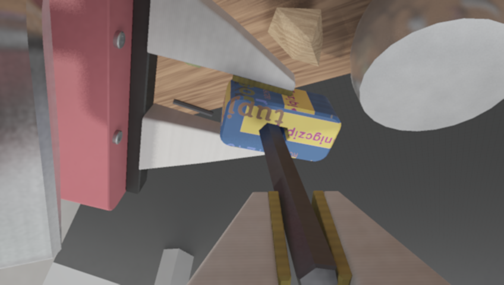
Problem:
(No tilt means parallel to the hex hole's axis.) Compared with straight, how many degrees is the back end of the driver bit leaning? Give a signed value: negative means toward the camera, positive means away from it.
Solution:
-7°
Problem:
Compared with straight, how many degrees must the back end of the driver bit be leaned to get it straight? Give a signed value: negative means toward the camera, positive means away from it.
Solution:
+7°
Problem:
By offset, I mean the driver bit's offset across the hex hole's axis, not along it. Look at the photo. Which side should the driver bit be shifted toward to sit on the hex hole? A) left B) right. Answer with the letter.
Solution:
B
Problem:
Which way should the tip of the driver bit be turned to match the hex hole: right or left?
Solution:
Right
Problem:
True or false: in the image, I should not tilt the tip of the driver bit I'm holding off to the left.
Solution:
True
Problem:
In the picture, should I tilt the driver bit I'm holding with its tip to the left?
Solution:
No
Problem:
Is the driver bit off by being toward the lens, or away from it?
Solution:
Toward the lens, 5.4 mm.
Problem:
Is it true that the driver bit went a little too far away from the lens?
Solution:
No
